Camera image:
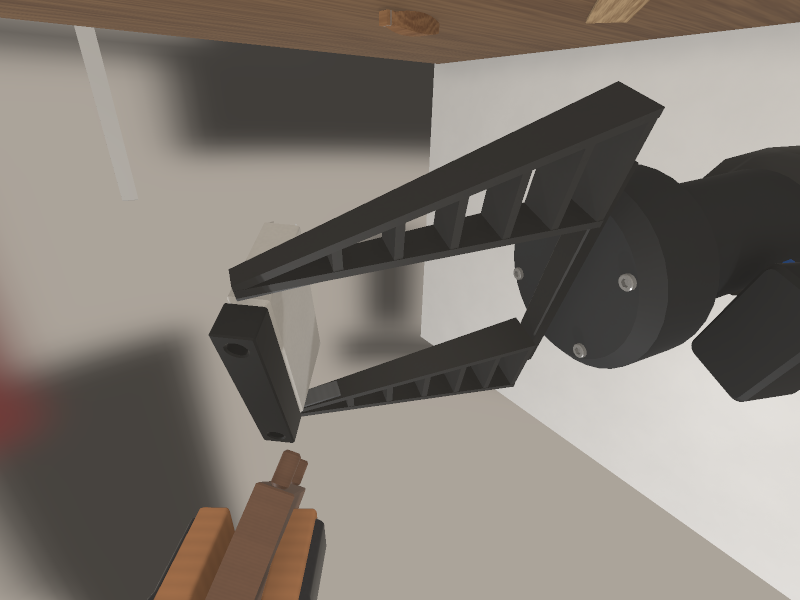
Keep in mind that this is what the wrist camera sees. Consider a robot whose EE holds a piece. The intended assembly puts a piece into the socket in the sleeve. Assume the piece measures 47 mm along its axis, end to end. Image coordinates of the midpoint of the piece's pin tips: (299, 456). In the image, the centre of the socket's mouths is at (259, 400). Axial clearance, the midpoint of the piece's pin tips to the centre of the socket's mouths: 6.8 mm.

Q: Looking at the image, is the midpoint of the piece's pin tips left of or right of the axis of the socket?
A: right
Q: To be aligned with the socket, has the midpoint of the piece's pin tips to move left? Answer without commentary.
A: yes
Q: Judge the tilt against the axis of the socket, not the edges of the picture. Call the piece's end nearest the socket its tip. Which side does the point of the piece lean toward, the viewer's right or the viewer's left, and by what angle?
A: The viewer's right, 8°
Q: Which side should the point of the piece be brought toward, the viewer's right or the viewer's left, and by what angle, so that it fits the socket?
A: The viewer's left, 8°
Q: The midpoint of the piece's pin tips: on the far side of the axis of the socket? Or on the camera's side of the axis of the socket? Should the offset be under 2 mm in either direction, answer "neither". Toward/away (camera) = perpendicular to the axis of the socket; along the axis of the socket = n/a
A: far side
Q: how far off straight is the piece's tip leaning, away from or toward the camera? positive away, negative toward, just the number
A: -17°
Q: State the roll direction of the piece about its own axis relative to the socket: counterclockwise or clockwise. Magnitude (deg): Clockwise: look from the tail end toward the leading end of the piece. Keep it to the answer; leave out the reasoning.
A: 10° clockwise
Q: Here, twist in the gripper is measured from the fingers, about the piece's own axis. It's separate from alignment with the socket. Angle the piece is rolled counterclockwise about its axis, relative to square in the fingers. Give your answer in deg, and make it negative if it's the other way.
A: -10
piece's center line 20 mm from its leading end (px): (266, 537)
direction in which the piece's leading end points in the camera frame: [0.30, -0.85, 0.44]
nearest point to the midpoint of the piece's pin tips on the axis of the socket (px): (250, 426)
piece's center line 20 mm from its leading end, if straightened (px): (278, 539)
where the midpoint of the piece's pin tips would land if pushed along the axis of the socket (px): (305, 432)
